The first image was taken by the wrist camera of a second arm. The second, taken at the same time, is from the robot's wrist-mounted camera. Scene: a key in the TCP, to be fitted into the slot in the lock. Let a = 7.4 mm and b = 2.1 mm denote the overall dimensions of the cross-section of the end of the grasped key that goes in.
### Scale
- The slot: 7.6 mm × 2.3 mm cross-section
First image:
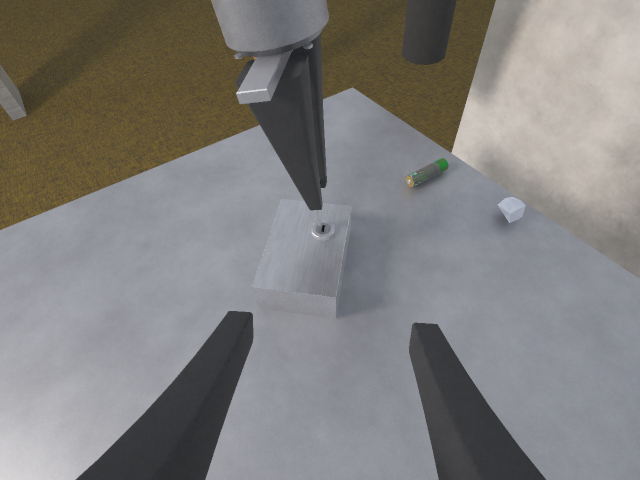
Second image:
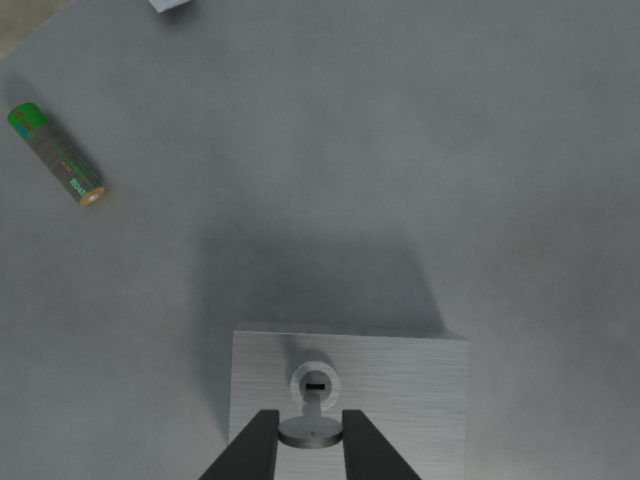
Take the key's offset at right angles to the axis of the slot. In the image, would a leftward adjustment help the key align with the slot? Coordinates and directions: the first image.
No
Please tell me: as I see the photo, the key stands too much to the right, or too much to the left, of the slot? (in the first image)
Too much to the left
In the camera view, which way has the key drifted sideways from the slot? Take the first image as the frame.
To the left
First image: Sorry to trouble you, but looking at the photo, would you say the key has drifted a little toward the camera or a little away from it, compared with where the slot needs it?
away
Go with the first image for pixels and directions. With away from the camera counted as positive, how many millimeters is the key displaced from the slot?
2.5 mm
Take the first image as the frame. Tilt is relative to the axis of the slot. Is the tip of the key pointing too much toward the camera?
Yes
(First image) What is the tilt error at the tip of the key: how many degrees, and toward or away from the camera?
2° toward the camera
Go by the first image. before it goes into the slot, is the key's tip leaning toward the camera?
yes
